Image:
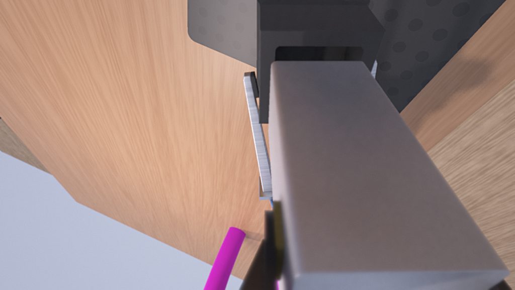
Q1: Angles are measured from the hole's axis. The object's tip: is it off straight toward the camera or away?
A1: Away, by 4°.
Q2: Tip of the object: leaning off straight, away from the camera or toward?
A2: Away
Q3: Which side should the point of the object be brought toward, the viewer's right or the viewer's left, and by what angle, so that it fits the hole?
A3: The viewer's right, 2°
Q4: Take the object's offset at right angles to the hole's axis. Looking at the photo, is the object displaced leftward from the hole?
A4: Yes
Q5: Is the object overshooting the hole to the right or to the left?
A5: left
